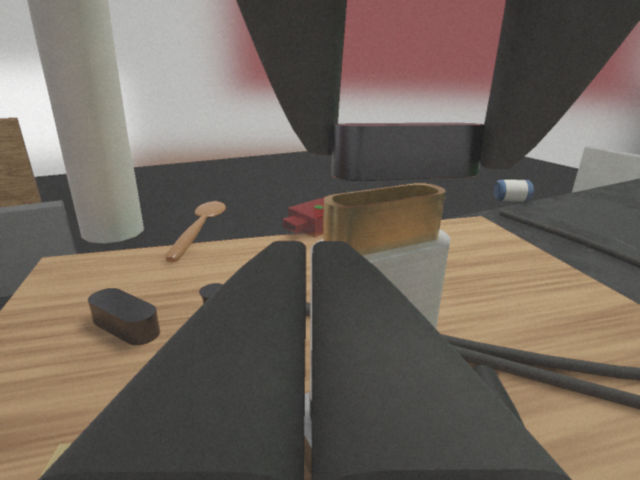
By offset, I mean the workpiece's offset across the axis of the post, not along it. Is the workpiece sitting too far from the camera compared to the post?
Yes

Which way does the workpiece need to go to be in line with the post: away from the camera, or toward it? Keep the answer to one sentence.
It needs to go toward the camera.

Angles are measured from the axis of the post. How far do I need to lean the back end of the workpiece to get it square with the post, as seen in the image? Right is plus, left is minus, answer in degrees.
2°

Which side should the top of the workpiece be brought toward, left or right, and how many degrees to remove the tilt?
Right, 2°

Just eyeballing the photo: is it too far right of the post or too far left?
It's too far right.

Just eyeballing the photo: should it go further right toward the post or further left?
It should go further left.

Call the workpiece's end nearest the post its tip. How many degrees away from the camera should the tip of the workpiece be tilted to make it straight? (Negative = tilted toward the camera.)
5°
